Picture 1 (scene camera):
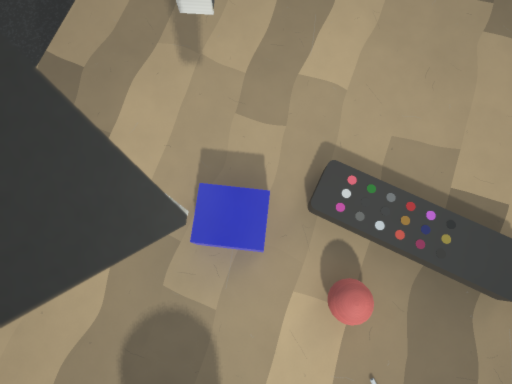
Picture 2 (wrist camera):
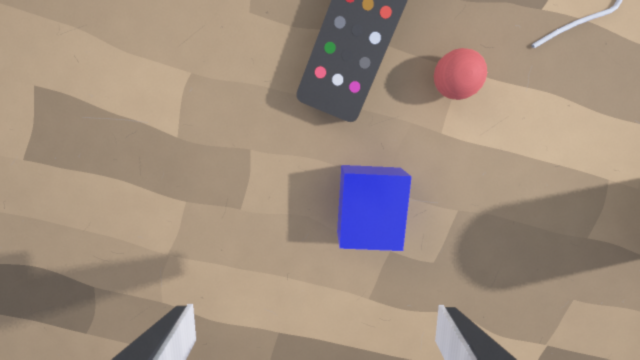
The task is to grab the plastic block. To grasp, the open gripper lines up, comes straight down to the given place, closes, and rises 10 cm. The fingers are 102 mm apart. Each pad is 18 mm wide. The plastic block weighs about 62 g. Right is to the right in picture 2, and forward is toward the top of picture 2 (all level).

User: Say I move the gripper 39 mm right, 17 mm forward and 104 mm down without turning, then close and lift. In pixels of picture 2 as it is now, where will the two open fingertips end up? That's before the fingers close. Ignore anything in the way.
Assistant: (299, 206) and (442, 207)

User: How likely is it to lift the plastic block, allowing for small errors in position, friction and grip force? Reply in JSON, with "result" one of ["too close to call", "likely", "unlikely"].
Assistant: {"result": "likely"}

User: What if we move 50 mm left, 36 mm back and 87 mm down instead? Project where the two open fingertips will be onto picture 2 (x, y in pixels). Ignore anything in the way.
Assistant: (171, 286) and (317, 287)

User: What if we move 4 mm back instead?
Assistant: (195, 330) and (435, 331)

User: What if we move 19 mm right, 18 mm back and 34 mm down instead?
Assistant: (256, 309) and (447, 310)

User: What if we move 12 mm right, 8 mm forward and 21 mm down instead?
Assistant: (235, 279) and (448, 280)

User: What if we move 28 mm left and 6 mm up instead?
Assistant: (120, 331) and (373, 332)

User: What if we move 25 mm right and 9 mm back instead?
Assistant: (255, 340) and (492, 341)
